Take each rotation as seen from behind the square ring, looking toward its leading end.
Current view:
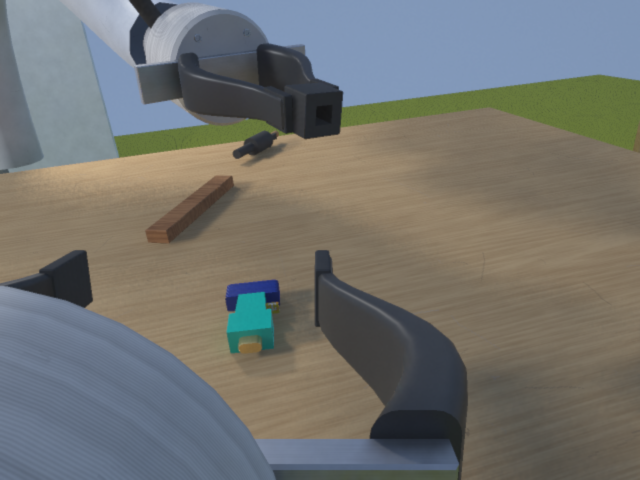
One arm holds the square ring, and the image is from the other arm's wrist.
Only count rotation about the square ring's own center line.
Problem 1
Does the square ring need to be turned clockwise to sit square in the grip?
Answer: Yes
